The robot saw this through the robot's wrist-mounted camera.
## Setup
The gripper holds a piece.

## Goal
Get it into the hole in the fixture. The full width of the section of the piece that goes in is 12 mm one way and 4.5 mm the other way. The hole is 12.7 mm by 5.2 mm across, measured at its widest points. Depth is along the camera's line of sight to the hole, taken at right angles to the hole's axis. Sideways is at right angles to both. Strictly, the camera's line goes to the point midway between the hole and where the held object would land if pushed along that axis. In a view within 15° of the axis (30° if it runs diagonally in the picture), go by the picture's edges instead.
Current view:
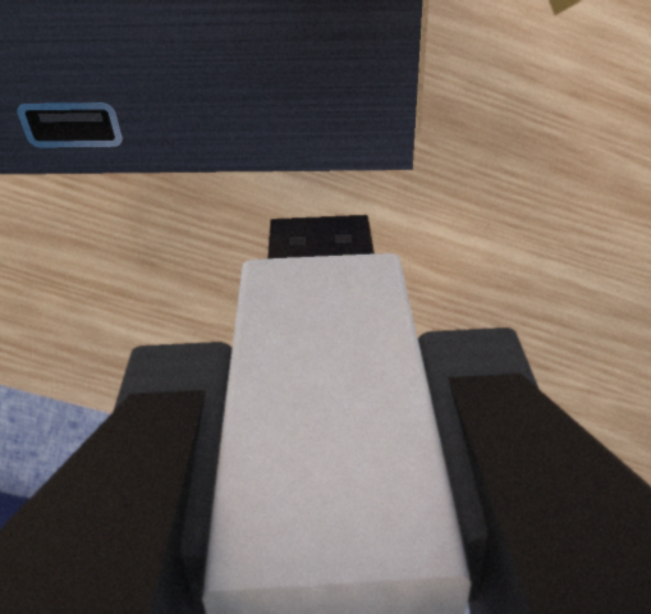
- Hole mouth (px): (70, 125)
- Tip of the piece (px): (320, 231)
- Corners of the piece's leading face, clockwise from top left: (269, 217), (368, 213), (368, 244), (272, 249)
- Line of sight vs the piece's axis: 30°
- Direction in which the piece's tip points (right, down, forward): [-0.05, -0.60, 0.80]
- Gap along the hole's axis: 26.7 mm
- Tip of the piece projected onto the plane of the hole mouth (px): (326, 126)
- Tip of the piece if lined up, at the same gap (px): (4, 229)
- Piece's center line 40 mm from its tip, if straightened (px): (302, 529)

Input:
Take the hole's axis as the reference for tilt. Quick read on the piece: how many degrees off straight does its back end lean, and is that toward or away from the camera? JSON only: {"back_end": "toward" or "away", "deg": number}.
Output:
{"back_end": "toward", "deg": 7}

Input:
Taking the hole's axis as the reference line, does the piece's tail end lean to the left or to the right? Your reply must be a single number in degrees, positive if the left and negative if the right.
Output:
-1

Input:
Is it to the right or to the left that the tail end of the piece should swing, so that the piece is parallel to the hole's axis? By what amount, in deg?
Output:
Left, 1°
